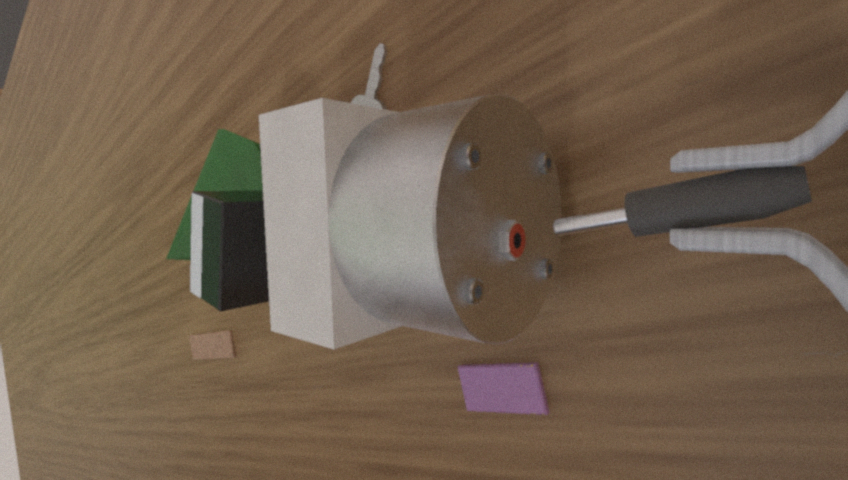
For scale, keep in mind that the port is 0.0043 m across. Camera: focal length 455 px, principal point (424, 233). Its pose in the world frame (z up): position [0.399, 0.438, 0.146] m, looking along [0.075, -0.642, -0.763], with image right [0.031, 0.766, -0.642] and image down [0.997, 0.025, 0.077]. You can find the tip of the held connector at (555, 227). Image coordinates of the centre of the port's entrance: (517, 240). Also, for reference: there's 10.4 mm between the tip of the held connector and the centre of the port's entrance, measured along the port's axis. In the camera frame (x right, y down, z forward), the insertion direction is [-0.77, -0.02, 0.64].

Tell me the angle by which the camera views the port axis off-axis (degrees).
62°
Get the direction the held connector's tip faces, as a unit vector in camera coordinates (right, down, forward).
[-0.74, 0.16, 0.65]
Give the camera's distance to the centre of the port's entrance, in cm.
12.0 cm
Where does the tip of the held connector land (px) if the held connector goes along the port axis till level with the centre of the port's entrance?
(517, 227)
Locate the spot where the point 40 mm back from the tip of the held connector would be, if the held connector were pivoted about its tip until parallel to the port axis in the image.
(759, 231)
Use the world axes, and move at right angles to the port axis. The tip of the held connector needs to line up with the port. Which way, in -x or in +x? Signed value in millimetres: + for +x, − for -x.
+3.4
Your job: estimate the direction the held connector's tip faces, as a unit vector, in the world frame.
[0.18, -0.98, -0.01]
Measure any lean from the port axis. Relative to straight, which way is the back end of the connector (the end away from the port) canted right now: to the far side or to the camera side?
Camera side
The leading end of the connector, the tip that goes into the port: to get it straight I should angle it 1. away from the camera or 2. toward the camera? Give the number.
2
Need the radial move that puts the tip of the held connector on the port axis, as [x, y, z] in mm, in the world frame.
[3.4, 0.0, 0.2]
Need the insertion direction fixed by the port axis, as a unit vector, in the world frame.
[0.00, -1.00, 0.00]
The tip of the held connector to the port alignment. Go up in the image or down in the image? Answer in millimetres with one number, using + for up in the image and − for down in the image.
-3.4
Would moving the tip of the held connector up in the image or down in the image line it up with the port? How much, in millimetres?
down, 3.4 mm
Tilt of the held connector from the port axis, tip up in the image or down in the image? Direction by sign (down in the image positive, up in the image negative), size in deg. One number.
+10
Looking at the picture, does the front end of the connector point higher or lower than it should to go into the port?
lower
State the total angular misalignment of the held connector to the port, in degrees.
10°
